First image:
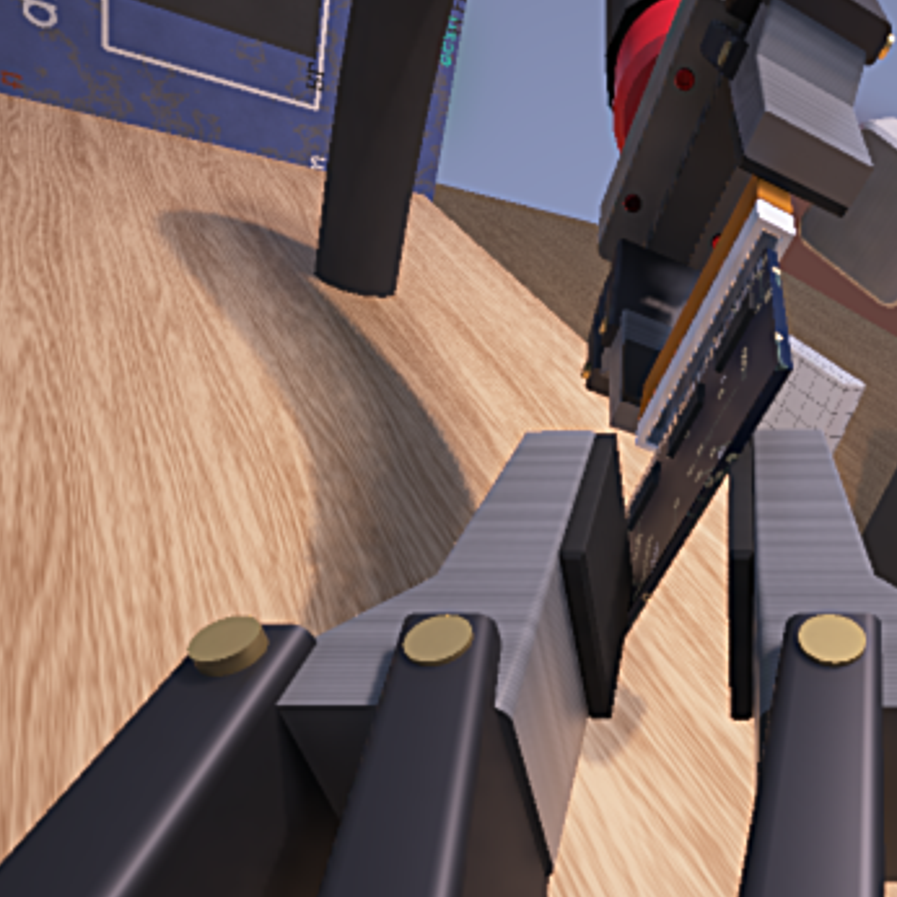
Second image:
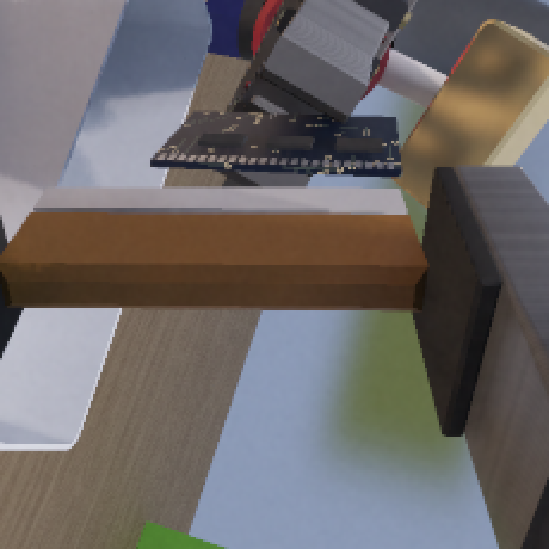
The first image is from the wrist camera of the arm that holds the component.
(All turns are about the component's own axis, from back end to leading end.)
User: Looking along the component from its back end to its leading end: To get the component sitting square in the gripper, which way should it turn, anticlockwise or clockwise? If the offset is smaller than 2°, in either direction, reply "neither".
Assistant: Anticlockwise
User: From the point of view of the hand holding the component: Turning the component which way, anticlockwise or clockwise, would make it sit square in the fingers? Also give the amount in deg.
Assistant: Anticlockwise, 28.7°
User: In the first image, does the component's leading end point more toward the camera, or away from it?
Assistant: Away
